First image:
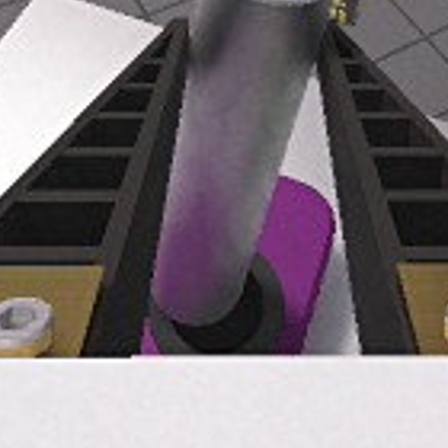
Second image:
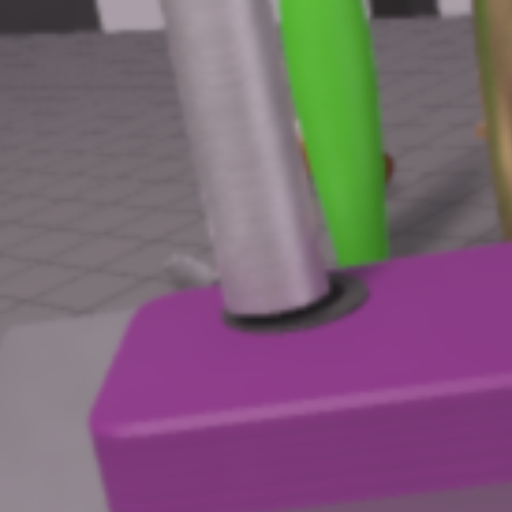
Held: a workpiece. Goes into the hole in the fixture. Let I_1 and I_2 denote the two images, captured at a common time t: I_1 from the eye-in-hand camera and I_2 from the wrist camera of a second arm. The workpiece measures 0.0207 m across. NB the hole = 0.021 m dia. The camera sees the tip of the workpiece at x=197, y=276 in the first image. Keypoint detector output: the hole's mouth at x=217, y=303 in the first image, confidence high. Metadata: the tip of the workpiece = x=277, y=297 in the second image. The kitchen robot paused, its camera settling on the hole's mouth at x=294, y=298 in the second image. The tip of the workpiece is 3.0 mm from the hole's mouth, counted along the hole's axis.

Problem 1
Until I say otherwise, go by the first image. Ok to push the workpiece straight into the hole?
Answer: Not yet. Tilt the workpiece's upper end 5° left, pivoting on its tip. Shift the workpiece 4.9 mm right and 4.2 mm closer to the camera. Then push it straight in.
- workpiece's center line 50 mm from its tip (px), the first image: x=228, y=149
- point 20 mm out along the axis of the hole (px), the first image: x=221, y=259
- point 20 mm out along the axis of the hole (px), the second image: x=276, y=205
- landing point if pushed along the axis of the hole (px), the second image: x=280, y=311
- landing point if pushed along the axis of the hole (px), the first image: x=196, y=283
